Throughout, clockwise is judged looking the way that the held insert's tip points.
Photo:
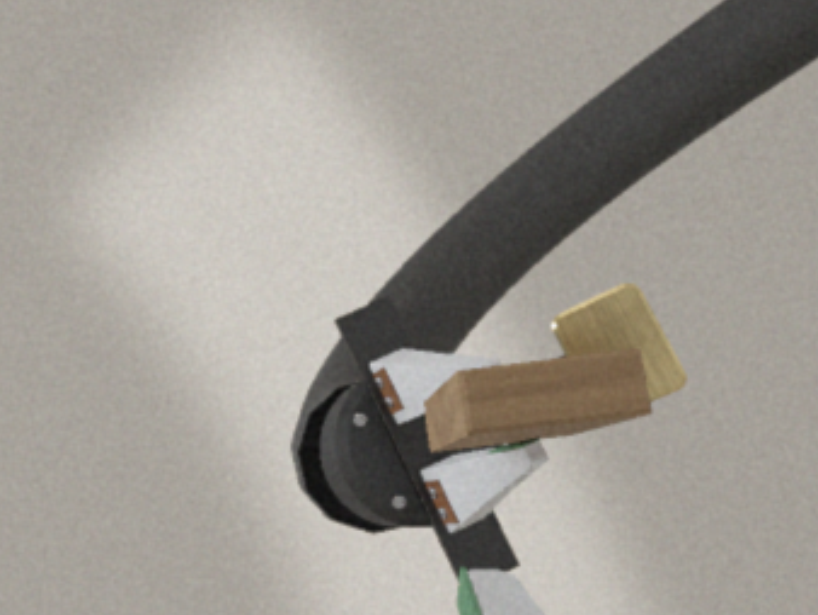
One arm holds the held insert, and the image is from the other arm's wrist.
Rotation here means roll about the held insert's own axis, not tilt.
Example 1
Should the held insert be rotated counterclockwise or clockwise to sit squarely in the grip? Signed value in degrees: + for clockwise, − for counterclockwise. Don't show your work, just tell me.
18
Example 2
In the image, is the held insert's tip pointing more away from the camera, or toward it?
Toward
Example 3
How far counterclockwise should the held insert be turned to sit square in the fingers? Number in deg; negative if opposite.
-18
